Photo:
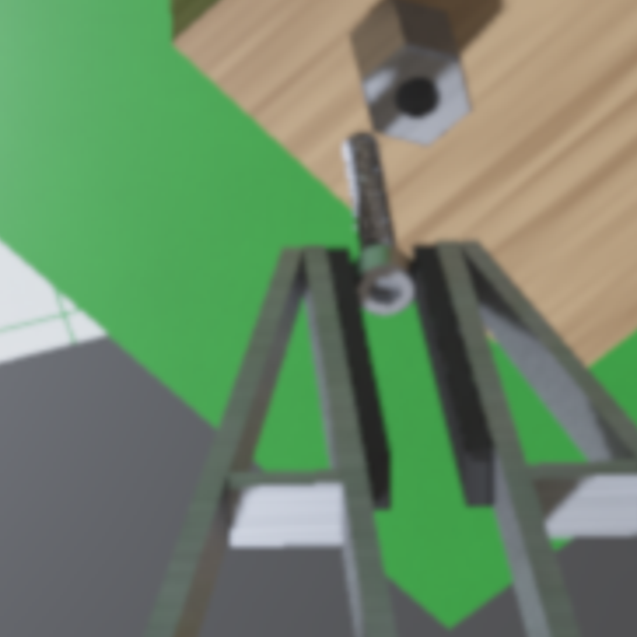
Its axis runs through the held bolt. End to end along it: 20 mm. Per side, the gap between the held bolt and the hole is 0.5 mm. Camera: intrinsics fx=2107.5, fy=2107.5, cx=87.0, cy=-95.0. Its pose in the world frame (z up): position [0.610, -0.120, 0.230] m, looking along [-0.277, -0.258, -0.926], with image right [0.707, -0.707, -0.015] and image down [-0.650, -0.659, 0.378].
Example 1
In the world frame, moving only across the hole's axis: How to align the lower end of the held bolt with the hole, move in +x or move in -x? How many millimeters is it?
5.9 mm +x
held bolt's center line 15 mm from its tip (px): (379, 252)
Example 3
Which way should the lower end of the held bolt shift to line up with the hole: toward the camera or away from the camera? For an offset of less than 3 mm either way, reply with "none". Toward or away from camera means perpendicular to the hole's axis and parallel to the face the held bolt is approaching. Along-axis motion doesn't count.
none
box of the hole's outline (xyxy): [394, 76, 441, 118]
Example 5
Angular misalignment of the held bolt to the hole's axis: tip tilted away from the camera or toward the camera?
toward
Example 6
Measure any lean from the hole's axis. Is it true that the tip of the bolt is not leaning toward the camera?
No
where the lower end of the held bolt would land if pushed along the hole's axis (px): (359, 136)
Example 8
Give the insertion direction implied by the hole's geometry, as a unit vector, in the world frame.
[0.00, 0.00, -1.00]
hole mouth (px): (417, 97)
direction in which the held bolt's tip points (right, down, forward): [0.03, -0.44, 0.90]
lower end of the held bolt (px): (361, 145)
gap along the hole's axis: 1.5 mm
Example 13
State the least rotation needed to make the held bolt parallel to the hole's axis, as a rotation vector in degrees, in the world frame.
[-3, 3, 0]
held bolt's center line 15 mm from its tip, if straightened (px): (382, 240)
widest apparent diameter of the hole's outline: 48 px
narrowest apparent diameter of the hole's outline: 41 px
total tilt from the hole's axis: 4.2°
